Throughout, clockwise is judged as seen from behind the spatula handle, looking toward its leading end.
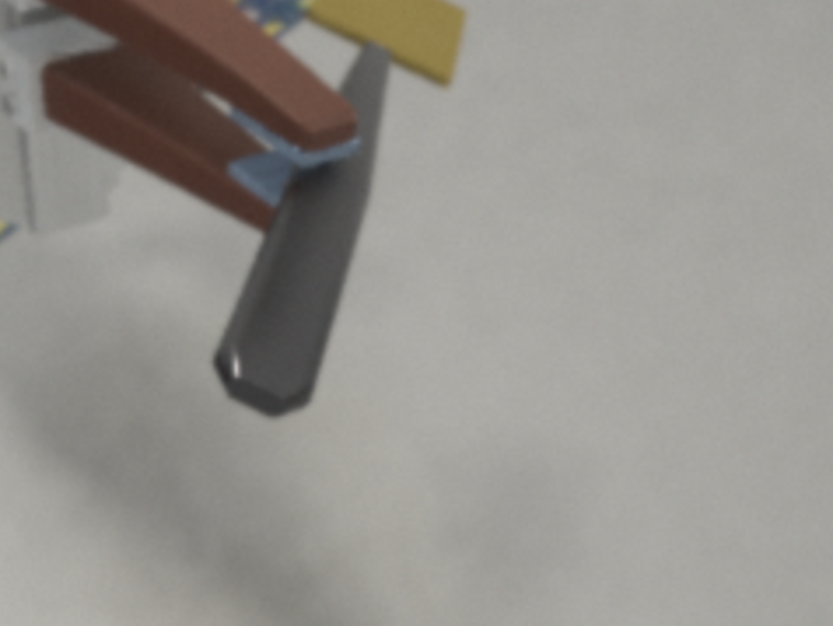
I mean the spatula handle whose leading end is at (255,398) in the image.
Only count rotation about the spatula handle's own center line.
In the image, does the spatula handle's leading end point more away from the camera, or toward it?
toward
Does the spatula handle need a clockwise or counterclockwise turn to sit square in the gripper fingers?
clockwise
